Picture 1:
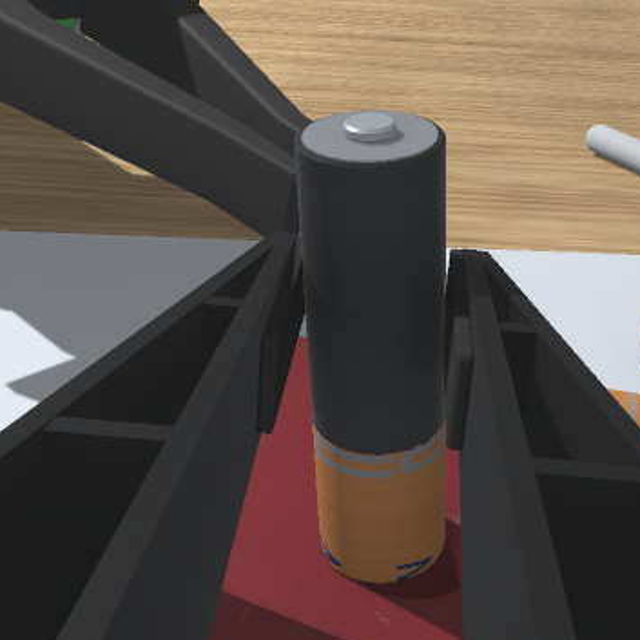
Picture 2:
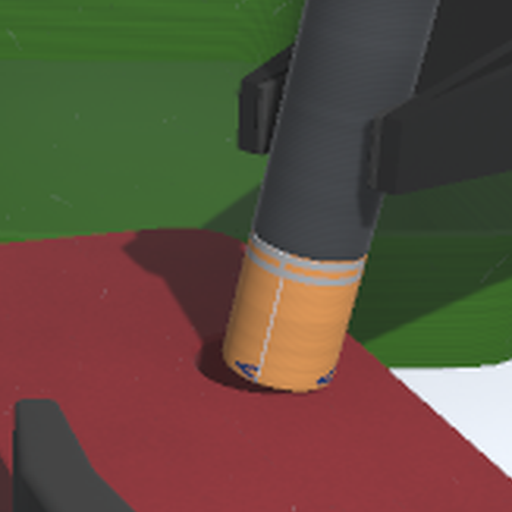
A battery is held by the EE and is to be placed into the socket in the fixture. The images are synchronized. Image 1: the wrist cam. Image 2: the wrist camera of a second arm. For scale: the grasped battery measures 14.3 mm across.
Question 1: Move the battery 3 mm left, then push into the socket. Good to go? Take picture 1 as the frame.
Not yet. That move goes the wrong way. Tilt the battery's top 3.4° right and 4.9° away from the camera, pivoting on its tip. Shift the battery 3 mm right. Then guide it straight in.
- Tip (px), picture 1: (382, 539)
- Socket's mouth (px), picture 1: (411, 547)
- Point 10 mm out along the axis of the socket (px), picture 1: (416, 474)
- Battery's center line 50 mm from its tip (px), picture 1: (370, 133)
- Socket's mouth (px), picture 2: (256, 360)
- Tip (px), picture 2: (276, 365)
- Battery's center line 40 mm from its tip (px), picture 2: (355, 61)
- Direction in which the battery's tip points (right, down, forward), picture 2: [-0.13, 0.88, 0.46]
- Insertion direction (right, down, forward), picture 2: [-0.03, 0.88, 0.47]
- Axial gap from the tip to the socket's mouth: 1 mm
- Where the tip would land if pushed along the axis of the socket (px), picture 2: (275, 371)
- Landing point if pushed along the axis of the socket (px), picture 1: (382, 545)
